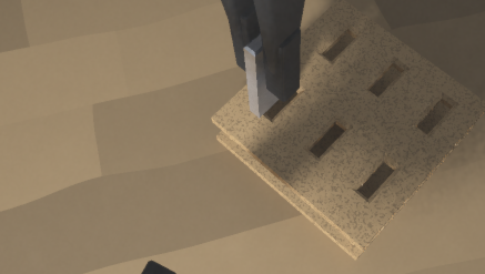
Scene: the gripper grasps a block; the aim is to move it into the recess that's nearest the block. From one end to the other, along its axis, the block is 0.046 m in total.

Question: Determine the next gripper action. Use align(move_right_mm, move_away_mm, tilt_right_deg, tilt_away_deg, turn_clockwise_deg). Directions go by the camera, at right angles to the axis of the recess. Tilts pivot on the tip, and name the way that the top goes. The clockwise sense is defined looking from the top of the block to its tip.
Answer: align(4.9, 3.6, -1, 1, 0)
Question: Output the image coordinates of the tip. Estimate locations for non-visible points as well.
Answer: (269,101)
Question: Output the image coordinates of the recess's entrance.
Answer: (281,99)
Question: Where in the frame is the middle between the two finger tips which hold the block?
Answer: (267,75)
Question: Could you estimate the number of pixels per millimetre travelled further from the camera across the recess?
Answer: 2.1
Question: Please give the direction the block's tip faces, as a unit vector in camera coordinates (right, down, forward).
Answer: [0.00, 0.34, 0.94]
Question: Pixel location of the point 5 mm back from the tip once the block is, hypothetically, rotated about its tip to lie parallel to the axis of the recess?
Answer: (268,95)
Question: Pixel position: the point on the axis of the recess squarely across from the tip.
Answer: (281,93)
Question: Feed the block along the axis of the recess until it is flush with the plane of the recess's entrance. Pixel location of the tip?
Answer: (269,107)
